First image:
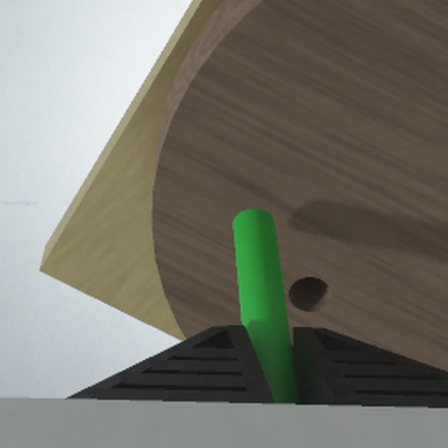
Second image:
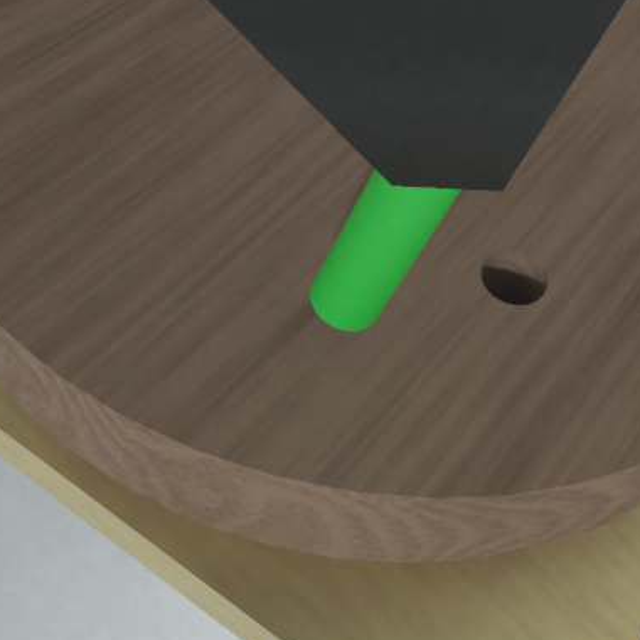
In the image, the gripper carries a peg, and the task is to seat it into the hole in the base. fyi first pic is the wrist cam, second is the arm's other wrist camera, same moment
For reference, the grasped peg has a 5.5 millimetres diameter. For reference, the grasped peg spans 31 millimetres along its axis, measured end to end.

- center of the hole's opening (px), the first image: (309, 294)
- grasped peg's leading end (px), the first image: (253, 223)
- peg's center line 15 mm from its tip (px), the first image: (264, 315)
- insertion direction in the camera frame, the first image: [0.11, -0.36, 0.93]
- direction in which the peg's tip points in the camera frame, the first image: [0.06, -0.57, 0.82]
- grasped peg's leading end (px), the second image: (344, 300)
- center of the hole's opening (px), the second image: (514, 277)
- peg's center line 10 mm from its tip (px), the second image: (393, 219)
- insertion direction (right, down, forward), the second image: [-0.21, 0.55, 0.81]
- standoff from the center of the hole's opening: 3.6 mm
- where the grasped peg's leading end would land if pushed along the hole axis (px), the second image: (340, 327)
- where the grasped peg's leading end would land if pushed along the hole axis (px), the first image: (252, 208)
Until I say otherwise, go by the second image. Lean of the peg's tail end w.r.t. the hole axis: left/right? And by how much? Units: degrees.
13° right
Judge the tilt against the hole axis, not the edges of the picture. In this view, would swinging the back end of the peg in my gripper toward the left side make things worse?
No
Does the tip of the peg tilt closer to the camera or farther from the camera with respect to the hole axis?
closer
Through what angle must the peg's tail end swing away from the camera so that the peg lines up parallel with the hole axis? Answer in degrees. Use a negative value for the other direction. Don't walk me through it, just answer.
-4
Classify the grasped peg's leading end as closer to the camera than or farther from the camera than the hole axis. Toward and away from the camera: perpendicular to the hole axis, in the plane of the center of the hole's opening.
closer
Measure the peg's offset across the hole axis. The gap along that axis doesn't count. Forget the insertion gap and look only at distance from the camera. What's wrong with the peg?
Too close to the camera.
